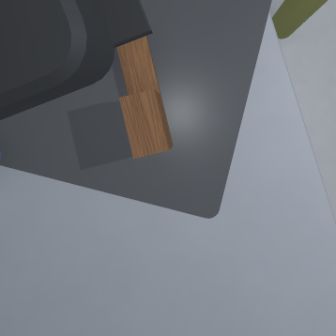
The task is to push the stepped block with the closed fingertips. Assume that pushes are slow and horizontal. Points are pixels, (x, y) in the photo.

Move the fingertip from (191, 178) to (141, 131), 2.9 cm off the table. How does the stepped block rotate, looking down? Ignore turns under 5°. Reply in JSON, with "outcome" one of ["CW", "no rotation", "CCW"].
{"outcome": "CW"}
